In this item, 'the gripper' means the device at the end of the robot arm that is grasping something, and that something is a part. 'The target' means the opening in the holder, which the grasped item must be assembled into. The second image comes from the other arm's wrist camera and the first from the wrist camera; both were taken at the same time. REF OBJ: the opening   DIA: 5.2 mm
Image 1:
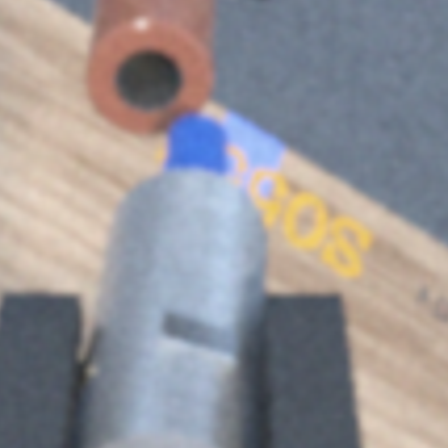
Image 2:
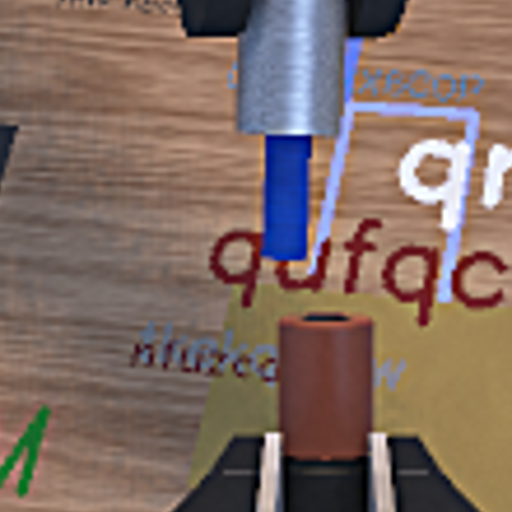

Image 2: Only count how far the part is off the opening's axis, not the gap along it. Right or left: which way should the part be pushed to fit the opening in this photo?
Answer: It should be pushed to the right.
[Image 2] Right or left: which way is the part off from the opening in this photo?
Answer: It's off to the left.
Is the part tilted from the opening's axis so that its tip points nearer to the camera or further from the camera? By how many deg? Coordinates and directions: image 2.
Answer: 0 degrees
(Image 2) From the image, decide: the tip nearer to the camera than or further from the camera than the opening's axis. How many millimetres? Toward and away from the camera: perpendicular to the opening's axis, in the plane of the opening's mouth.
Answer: 0 mm
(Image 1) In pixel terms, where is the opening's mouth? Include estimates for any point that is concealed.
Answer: (148, 80)
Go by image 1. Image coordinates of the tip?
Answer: (198, 140)
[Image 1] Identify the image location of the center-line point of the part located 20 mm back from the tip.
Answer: (181, 303)
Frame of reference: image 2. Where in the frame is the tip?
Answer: (284, 258)
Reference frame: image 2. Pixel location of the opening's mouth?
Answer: (325, 317)
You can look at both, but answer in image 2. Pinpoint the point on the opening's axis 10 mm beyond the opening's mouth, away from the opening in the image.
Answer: (325, 223)
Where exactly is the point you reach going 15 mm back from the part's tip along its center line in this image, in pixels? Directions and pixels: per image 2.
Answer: (289, 115)
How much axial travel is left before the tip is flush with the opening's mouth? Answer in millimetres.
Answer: 6 mm
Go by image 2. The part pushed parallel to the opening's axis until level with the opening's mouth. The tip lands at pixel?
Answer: (284, 317)
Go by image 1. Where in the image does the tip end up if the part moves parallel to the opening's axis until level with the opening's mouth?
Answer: (199, 98)
